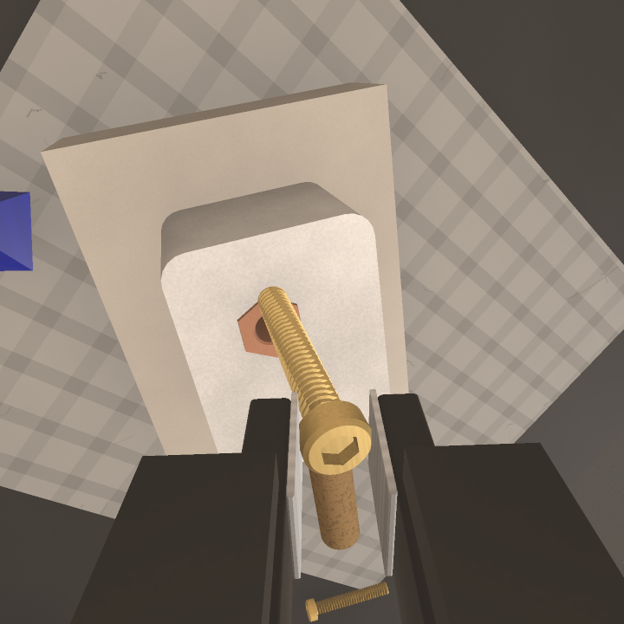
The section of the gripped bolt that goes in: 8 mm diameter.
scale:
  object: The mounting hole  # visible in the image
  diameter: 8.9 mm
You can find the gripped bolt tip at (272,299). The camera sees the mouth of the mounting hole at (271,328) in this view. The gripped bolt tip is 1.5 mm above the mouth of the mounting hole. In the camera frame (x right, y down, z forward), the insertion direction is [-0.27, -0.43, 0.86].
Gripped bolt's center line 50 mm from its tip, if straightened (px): (330,417)
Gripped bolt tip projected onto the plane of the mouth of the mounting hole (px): (271,296)
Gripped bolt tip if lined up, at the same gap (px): (272,331)
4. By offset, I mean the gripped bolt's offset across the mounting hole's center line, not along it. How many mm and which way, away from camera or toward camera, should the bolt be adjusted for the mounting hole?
8.9 mm away from the camera.
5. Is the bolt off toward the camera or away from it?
toward
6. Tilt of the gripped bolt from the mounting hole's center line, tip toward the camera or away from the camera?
Toward
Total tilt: 3 degrees
